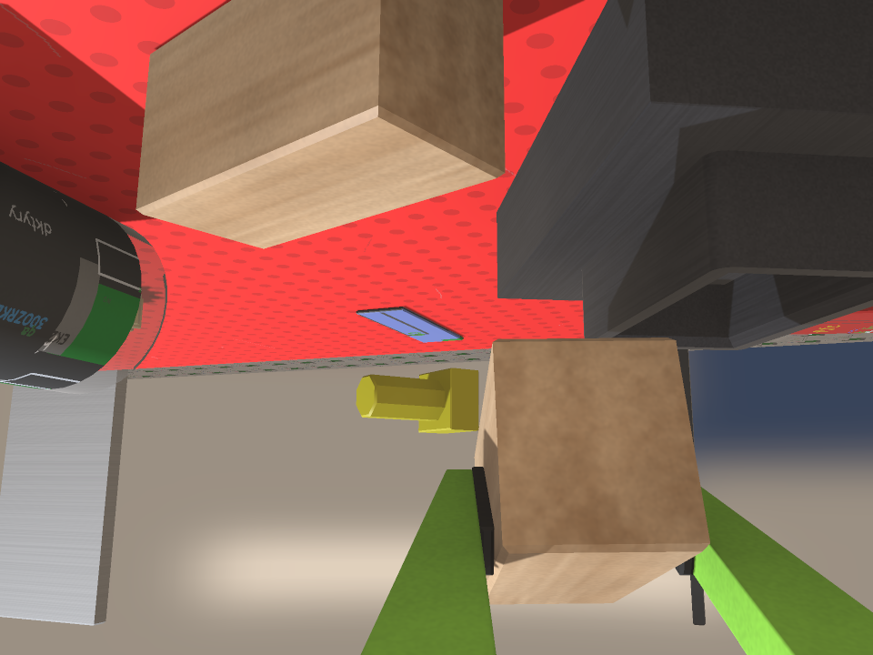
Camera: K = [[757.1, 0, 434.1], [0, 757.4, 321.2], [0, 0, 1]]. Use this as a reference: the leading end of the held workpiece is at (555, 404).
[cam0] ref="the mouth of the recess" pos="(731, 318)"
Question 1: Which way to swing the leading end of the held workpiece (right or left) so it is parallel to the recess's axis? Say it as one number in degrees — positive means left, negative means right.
-5

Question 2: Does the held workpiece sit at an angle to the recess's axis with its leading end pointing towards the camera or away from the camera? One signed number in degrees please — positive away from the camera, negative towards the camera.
14

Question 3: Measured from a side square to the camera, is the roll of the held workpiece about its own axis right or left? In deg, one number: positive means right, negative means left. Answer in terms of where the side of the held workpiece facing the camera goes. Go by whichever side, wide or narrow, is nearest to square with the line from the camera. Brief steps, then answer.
Across its leading end, its midline runs from (486, 405) to (625, 404)
Square to the camera, that would run from (486, 409) to (626, 400)
So it's rolled about 10° right
Answer: 10

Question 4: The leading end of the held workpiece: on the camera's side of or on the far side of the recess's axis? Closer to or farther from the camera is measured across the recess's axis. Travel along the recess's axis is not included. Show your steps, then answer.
Leading end at (555, 404), recess at (731, 318)
Gap along the axis ≈ 16.3 mm
Pushed straight in, it lands at (553, 310)
Its miss has a component of 17.2 px towards the camera
Scale that way ≈ 1.16 px/mm
Offset = 17.2 / 1.16 = 14.8 mm
Answer: Camera's side

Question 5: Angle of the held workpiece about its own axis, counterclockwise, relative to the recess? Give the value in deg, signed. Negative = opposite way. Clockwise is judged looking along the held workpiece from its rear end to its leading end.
6

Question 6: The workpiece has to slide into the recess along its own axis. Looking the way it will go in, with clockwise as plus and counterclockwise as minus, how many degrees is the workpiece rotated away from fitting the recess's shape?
-6°

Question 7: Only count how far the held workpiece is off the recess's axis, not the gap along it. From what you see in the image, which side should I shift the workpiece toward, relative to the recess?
The right

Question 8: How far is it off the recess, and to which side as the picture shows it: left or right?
30.4 mm to the left

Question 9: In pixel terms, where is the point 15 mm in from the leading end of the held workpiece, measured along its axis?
(563, 492)

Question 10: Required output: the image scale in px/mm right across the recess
5.9

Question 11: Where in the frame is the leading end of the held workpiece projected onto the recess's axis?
(738, 409)

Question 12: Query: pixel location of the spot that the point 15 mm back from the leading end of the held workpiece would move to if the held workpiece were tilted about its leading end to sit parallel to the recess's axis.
(558, 495)
